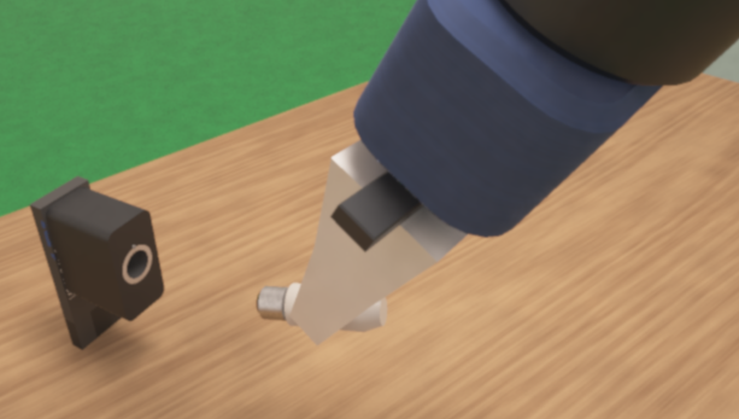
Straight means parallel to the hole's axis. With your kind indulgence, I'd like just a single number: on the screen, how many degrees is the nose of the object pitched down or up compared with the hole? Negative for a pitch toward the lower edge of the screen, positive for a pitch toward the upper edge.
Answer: -17°

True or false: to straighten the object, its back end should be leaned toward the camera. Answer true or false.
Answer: true

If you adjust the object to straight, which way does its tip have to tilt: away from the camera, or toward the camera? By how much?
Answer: Away from the camera, 2 degrees

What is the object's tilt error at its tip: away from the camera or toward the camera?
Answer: The tip is off by 2° toward the camera.

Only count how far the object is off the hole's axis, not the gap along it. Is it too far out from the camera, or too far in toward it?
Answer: Too far in toward the camera, 2.7 mm.

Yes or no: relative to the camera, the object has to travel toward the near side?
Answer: No

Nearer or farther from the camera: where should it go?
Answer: farther

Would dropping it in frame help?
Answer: Yes
